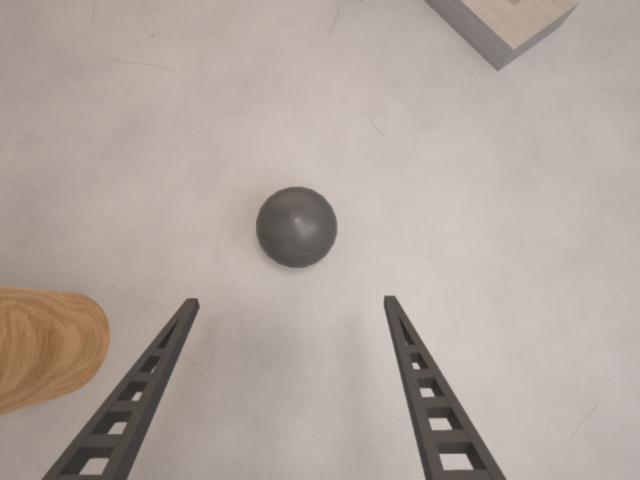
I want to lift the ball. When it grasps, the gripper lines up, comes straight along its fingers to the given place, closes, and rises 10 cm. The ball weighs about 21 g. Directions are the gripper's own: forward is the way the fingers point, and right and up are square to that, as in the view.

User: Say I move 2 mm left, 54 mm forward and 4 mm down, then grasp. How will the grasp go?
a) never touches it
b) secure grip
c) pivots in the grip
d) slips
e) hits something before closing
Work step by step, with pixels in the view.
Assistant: Open fingertips: [230, 232] and [360, 230]
Their height above the table: 24 mm
Way in: clear.
The fingers overlap it by 16 mm from their tips.
Width at the pads: 38 mm
Once gripped, the pads press on it about 15° from head-on.
Weight: about 21 g
Center of mass: [296, 227]
The pads can hold that.
Answer: b

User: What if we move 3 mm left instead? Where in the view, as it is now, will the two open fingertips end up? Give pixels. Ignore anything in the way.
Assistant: [191, 302] and [376, 300]
